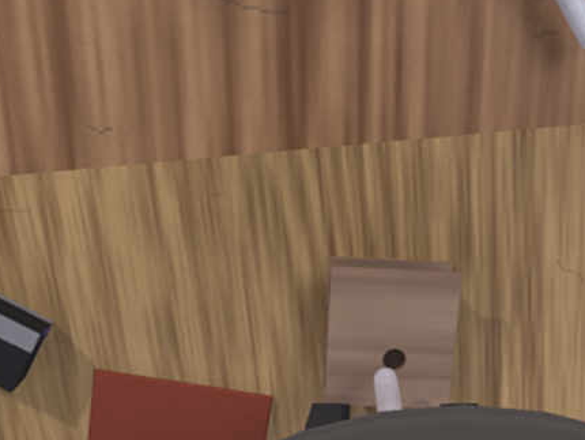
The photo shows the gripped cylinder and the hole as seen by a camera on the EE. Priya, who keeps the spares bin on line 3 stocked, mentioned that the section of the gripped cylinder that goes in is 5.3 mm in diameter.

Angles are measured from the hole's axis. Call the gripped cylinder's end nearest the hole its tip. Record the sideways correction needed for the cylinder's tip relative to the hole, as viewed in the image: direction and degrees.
Left, 3°
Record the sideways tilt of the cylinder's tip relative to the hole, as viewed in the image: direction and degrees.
Right, 3°
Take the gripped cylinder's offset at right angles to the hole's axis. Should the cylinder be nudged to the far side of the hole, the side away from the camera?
No
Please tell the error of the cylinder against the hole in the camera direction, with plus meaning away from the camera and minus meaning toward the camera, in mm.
+1 mm
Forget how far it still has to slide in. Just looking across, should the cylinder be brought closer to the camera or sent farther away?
closer
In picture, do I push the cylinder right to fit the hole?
Yes
